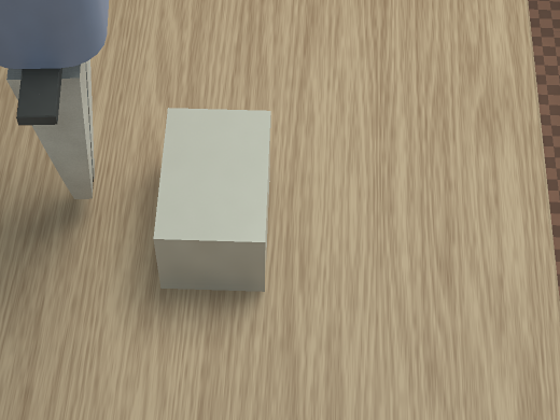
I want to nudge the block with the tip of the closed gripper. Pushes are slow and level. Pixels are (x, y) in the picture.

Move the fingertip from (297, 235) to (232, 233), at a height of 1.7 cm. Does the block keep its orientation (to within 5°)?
No.
